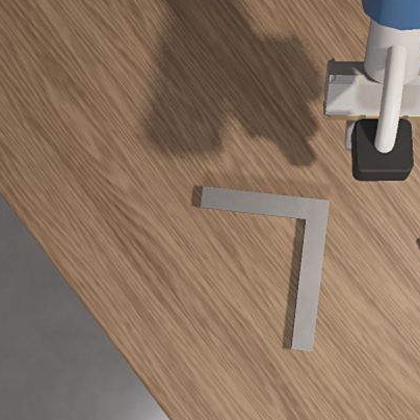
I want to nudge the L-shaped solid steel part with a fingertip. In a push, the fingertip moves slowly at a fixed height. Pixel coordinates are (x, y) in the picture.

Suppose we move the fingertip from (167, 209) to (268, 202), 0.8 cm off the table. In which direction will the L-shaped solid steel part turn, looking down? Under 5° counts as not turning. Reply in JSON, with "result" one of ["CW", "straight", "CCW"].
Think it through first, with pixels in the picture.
In the picture, it goes mostly right.
The center of mass is at (287, 245).
The push's line passes above the center of mass.
Pushing right, above the center of mass, turns it clockwise.
Answer: {"result": "CW"}
